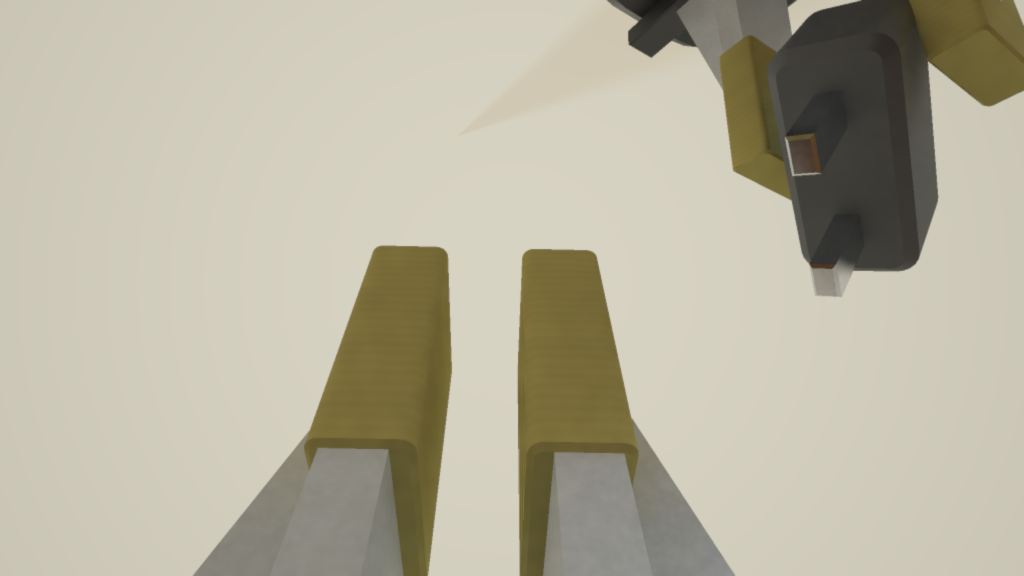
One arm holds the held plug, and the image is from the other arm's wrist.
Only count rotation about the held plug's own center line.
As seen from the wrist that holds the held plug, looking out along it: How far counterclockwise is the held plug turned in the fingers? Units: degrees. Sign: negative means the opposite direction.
+24.6
